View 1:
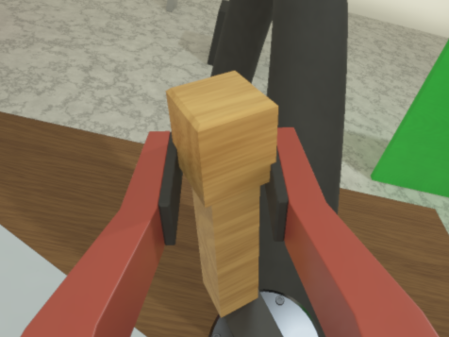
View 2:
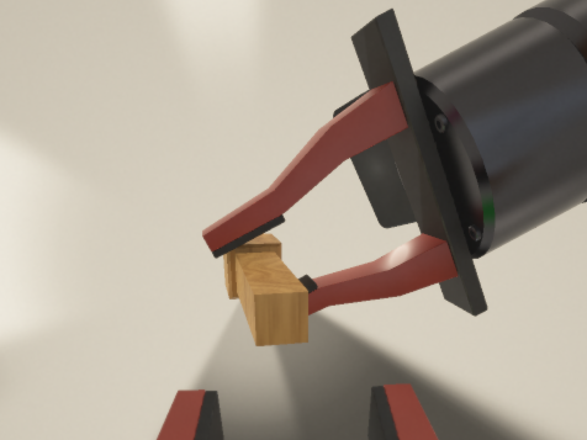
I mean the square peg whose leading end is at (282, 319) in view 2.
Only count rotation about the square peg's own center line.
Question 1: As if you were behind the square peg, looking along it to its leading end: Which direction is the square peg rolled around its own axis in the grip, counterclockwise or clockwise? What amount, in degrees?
26 degrees counterclockwise

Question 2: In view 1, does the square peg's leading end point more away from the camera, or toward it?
away
